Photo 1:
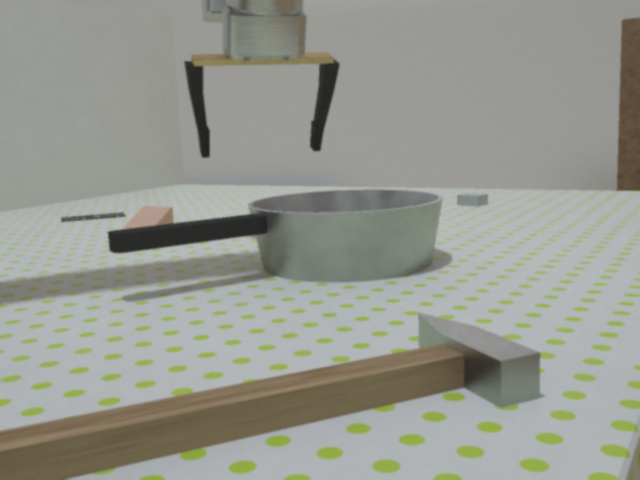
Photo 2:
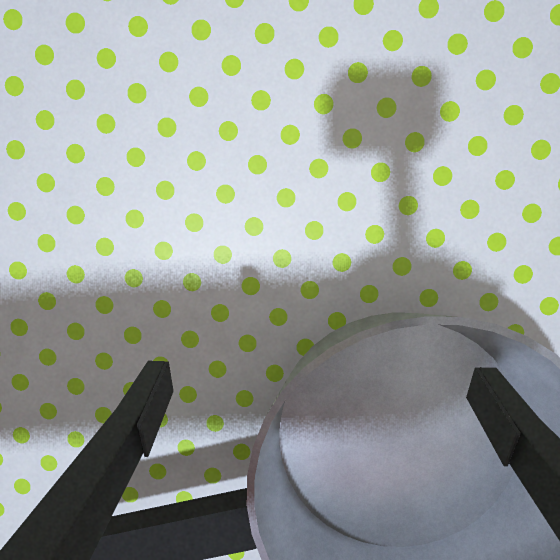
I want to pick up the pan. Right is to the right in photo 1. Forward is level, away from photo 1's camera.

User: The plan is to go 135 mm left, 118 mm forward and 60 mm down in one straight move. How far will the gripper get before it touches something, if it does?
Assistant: All the way
